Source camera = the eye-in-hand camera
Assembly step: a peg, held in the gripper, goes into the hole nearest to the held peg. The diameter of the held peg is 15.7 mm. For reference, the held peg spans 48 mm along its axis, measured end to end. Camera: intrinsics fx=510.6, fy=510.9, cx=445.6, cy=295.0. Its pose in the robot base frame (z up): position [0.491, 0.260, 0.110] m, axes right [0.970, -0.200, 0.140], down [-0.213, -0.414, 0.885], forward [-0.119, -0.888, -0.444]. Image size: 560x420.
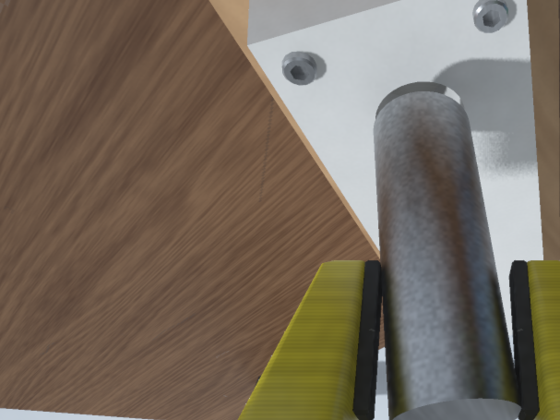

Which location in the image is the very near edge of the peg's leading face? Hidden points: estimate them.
[415, 91]
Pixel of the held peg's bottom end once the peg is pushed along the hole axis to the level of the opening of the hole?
[416, 95]
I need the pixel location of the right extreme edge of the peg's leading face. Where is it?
[469, 124]
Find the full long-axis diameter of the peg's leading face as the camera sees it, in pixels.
96 px
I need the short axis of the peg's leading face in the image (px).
74 px
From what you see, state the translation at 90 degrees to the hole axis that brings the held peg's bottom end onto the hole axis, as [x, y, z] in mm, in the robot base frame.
[-0.6, -5.4, 0.0]
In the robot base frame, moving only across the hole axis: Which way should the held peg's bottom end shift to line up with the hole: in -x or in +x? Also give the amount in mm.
-x, 0.6 mm
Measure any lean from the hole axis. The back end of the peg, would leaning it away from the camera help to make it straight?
Yes
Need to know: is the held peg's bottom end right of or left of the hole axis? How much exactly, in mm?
Left, 0.1 mm
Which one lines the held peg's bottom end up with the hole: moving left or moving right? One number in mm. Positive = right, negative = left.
0.1
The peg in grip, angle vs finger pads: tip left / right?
Left
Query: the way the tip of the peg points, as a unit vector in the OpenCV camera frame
[-0.11, -0.87, 0.48]
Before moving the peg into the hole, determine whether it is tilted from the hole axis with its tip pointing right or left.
Right
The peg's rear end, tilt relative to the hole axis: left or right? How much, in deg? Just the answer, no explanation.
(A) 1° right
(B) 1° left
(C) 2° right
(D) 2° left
D
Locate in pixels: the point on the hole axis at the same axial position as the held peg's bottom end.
[426, 154]
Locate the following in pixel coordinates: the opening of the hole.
[420, 118]
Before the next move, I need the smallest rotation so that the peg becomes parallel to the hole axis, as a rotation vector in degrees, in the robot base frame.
[3, 1, 0]
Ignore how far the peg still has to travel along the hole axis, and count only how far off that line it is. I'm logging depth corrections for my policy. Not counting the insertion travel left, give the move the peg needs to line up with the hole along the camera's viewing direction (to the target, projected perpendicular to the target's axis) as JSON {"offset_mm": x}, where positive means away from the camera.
{"offset_mm": 5.4}
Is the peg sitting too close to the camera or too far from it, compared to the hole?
Too close
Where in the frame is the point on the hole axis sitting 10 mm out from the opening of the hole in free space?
[427, 161]
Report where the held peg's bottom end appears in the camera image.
[421, 131]
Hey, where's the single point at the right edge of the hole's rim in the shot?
[464, 111]
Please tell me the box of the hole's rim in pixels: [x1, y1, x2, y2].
[375, 81, 464, 150]
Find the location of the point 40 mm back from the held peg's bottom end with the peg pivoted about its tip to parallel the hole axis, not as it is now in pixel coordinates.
[459, 364]
